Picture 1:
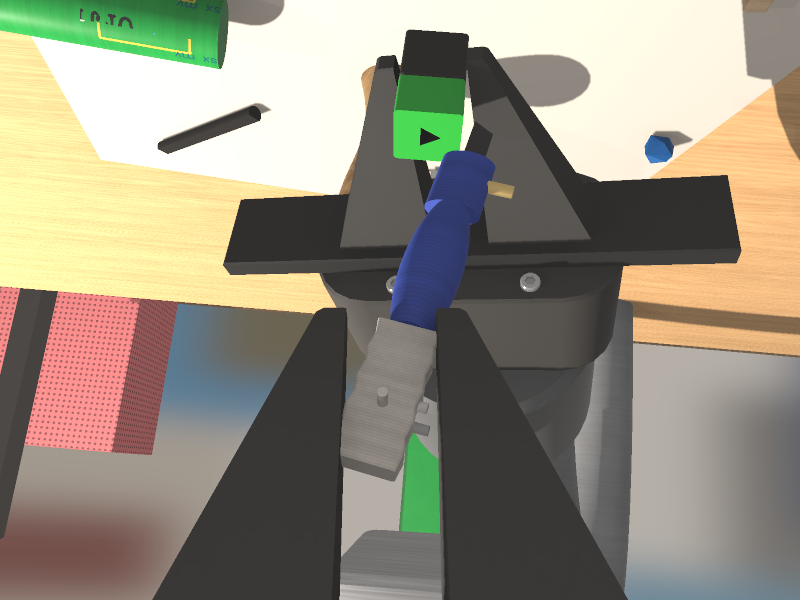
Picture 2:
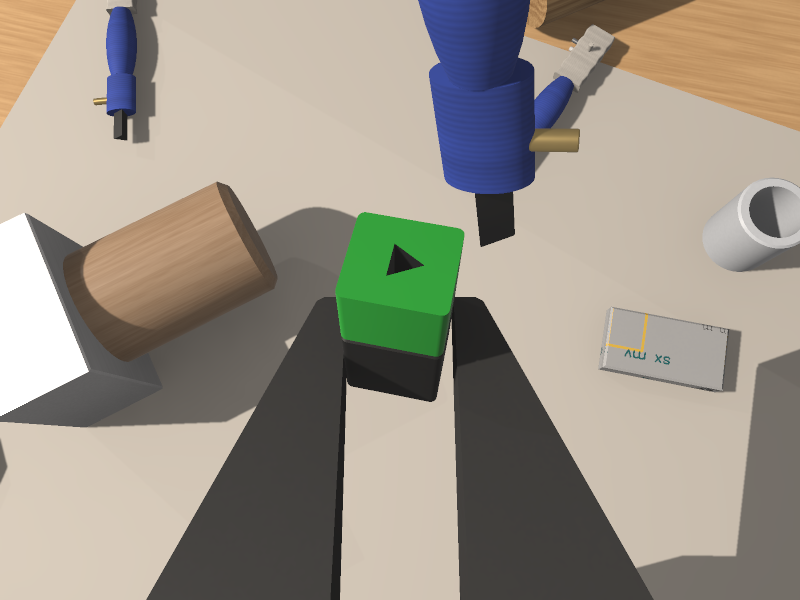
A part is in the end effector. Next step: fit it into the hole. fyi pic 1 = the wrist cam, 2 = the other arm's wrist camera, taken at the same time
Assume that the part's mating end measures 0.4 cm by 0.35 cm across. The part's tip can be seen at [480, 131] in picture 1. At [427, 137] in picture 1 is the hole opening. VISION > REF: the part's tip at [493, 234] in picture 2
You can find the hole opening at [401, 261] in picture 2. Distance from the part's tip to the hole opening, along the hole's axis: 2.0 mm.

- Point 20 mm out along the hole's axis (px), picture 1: [417, 221]
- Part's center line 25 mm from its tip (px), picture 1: [445, 231]
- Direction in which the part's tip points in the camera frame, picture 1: [0.29, -0.76, 0.58]
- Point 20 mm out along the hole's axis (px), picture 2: [405, 126]
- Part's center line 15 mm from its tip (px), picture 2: [484, 124]
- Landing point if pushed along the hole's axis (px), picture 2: [491, 245]
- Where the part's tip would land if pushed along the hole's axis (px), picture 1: [480, 123]
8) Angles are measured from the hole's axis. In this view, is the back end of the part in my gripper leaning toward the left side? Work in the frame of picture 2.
Yes
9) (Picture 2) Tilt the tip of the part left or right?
Left
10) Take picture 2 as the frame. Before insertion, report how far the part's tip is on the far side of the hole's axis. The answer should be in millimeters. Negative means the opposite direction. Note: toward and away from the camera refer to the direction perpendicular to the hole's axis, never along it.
4
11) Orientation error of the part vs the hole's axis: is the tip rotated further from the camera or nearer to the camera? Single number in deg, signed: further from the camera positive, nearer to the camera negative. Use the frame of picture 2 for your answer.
-4
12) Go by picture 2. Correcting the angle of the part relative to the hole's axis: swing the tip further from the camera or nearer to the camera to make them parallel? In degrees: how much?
Further, 4°
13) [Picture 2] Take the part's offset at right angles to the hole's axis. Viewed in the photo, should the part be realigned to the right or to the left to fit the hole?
Left
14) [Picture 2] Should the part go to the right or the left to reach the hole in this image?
The left
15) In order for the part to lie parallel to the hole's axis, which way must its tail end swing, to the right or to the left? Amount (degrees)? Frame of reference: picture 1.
Right, 11°
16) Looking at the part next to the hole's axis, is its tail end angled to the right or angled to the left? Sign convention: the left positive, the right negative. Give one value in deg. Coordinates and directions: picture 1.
11
